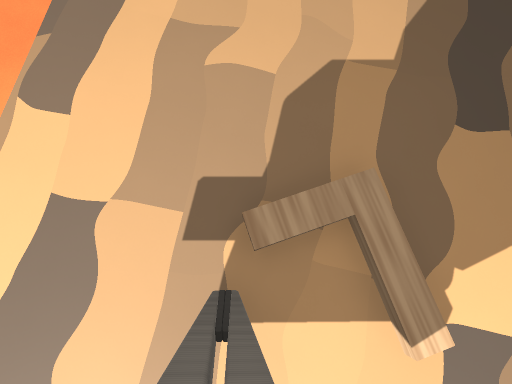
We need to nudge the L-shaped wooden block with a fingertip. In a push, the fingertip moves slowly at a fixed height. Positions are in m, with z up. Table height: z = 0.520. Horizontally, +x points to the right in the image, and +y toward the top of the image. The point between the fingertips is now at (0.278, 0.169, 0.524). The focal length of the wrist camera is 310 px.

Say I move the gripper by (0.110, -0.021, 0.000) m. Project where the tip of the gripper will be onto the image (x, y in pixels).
(493, 348)

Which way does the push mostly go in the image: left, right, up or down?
right

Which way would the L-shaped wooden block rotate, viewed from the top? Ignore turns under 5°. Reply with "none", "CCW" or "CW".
CCW

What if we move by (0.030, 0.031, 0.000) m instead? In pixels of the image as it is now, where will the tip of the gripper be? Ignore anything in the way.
(295, 221)
